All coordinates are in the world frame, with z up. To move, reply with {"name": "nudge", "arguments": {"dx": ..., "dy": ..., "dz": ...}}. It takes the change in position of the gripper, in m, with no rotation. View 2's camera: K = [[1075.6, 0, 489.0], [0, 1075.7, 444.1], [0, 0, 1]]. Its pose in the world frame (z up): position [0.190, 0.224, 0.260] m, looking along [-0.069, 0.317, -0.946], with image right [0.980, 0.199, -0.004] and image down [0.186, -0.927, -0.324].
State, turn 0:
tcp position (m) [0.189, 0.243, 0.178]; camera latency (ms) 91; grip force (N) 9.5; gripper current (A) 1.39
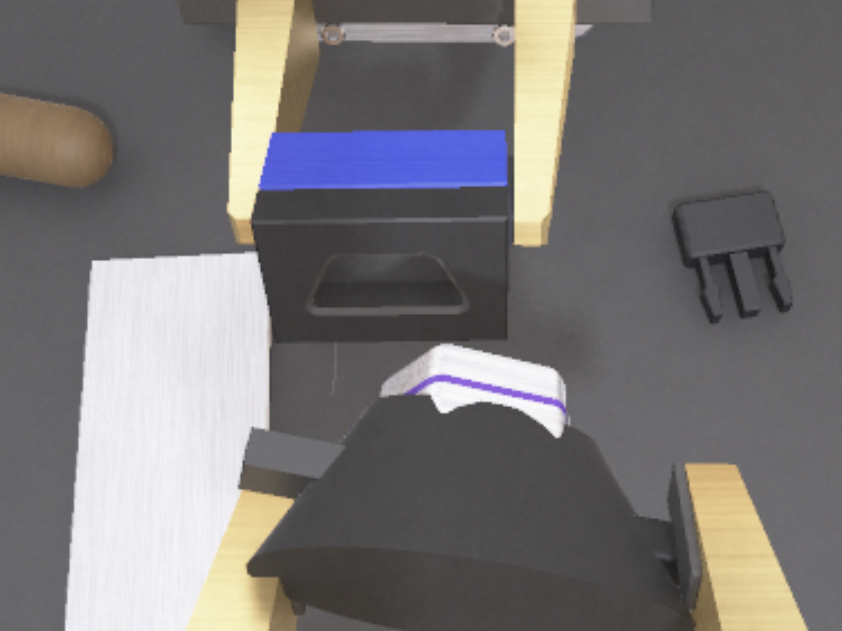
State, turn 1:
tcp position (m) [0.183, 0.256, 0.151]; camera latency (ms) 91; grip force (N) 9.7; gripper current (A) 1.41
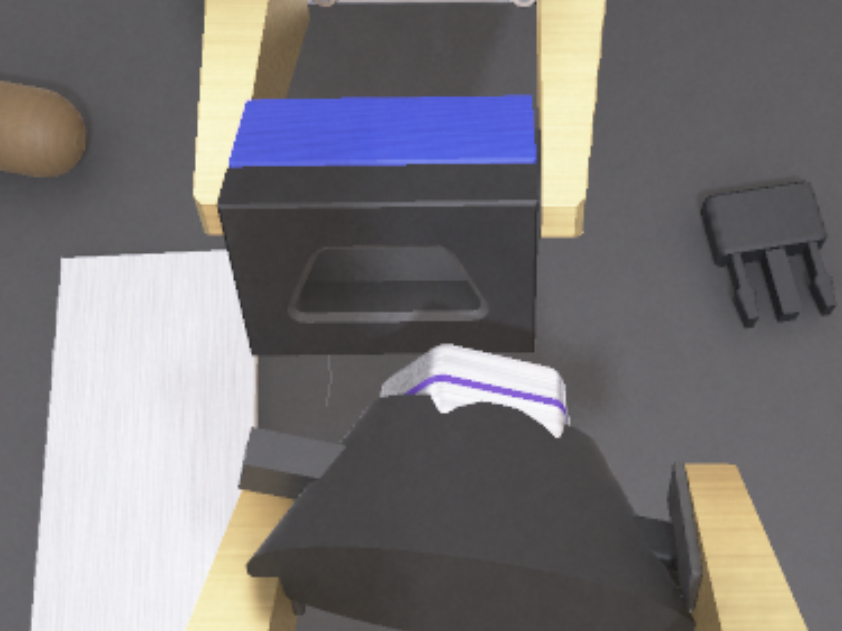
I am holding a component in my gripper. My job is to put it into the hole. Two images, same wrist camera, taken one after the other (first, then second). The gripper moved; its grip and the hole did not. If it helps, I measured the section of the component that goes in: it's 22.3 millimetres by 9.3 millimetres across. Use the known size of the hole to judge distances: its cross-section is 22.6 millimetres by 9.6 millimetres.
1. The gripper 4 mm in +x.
{"name": "nudge", "arguments": {"dx": 0.004, "dy": 0.000, "dz": 0.000}}

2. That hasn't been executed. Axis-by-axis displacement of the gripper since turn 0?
[-0.006, 0.013, -0.027]

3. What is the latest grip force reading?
9.7 N

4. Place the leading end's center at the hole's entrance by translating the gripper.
{"name": "nudge", "arguments": {"dx": -0.015, "dy": 0.011, "dz": -0.003}}
